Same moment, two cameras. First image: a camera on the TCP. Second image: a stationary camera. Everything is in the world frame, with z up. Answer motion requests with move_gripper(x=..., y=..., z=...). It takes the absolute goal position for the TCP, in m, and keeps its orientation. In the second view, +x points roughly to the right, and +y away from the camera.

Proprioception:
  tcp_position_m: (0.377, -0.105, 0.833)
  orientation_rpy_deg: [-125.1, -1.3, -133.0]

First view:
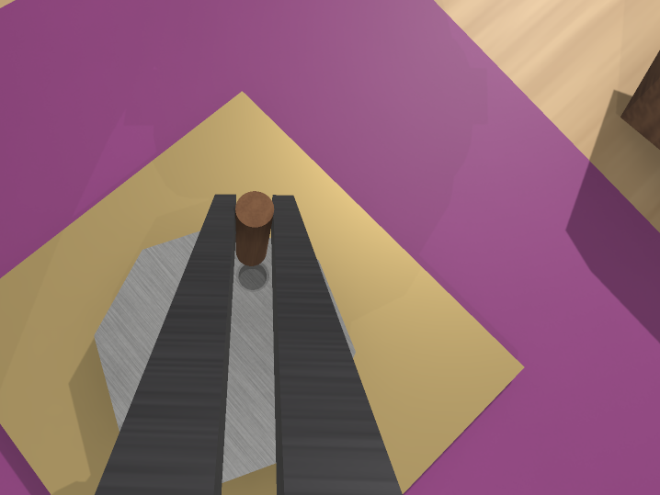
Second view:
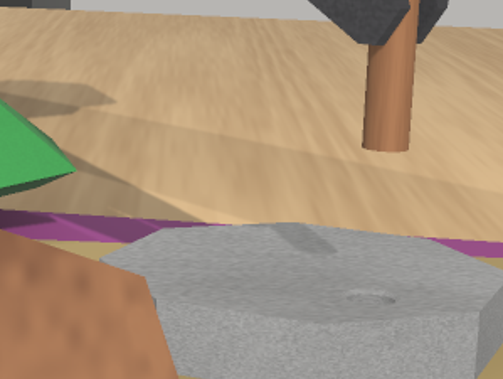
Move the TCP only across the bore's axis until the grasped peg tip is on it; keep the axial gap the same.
move_gripper(x=0.376, y=-0.106, z=0.833)
